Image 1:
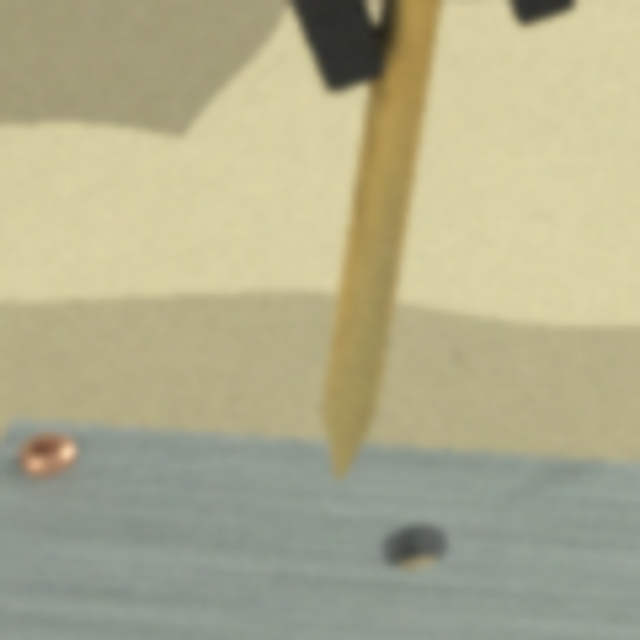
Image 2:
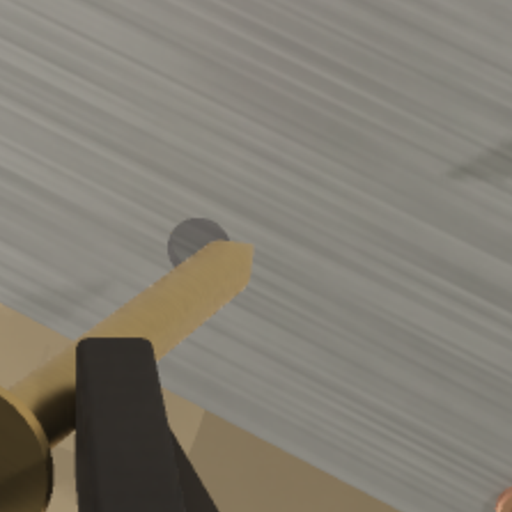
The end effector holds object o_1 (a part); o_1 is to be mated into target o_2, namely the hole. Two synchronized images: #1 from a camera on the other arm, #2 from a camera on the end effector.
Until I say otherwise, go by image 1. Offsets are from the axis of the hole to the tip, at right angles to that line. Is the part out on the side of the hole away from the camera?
No

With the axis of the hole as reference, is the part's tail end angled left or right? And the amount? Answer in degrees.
Right, 15°

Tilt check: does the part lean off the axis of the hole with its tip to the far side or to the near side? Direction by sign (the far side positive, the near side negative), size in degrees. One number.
-1
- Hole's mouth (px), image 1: [414, 547]
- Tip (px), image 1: [339, 478]
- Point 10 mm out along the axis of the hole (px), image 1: [399, 458]
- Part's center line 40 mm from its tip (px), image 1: [401, 68]
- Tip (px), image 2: [250, 247]
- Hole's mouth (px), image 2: [199, 249]
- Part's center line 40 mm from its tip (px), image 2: [61, 394]
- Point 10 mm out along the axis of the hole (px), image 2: [189, 278]
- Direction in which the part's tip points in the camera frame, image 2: [0.44, -0.08, 0.89]
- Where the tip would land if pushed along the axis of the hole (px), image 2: [257, 213]
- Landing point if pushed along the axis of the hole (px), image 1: [358, 586]
